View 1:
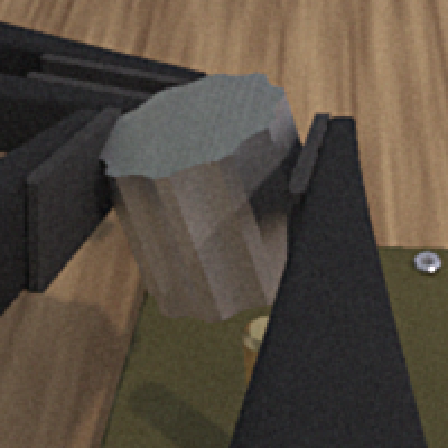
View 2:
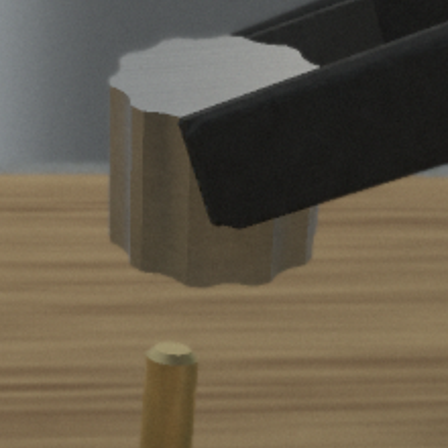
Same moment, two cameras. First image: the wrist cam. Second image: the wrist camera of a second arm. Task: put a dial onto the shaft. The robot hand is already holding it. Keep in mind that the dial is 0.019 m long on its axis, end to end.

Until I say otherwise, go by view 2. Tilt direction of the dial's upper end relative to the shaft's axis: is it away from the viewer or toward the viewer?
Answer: Toward
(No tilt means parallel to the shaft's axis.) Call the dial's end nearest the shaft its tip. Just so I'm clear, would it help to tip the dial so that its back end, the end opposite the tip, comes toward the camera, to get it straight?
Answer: No
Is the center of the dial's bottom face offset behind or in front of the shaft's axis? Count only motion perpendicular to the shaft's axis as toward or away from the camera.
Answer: In front
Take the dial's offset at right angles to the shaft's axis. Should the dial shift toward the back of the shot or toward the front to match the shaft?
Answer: Toward the back
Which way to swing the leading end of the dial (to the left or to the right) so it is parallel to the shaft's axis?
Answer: Left
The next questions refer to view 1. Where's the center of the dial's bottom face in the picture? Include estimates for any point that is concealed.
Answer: [239, 257]
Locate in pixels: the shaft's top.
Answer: [265, 328]
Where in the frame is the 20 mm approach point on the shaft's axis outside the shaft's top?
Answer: [258, 202]
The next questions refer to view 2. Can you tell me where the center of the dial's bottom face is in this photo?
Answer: [211, 233]
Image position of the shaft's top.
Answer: [172, 348]
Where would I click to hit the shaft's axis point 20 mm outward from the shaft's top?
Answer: [185, 173]
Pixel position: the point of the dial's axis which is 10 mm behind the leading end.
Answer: [214, 151]
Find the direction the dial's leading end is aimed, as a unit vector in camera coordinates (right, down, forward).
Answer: [0.06, 0.89, 0.45]
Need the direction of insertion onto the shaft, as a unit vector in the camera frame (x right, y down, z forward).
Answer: [-0.04, 0.98, 0.20]
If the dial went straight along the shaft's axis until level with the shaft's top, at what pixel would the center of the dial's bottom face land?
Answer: [202, 355]
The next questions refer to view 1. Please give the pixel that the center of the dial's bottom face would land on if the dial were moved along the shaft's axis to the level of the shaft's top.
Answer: [245, 345]
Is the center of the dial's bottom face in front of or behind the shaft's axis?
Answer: In front
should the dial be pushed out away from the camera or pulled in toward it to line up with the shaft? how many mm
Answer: pushed out away from the camera, 2.3 mm
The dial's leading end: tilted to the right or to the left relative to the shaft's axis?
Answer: Right
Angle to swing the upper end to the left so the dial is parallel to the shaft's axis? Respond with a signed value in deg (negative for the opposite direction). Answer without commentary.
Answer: -14
